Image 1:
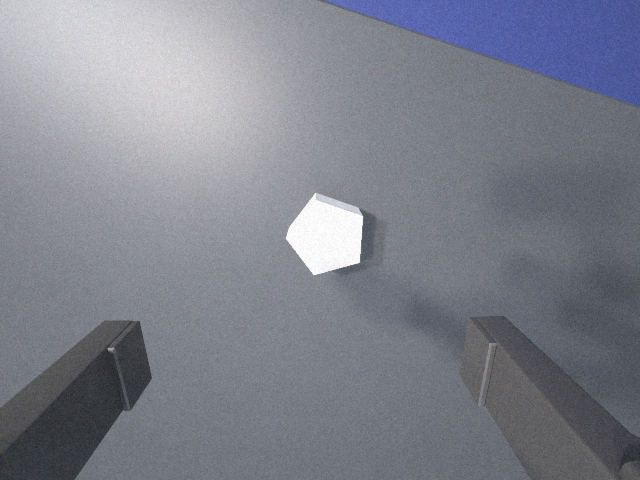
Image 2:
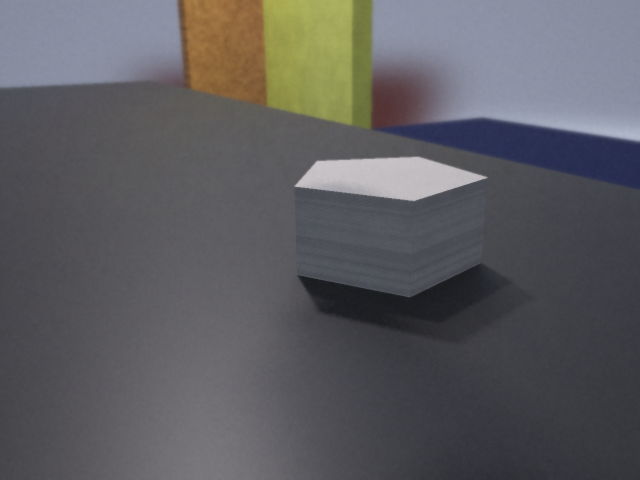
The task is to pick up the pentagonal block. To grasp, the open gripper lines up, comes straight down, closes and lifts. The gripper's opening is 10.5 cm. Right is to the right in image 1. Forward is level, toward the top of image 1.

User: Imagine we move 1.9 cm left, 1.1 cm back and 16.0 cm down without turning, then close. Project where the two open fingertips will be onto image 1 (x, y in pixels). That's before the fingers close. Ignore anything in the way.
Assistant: [224, 234] and [354, 232]

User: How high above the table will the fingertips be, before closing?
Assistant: 0.8 cm

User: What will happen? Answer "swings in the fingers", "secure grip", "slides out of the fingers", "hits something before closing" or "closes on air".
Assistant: hits something before closing
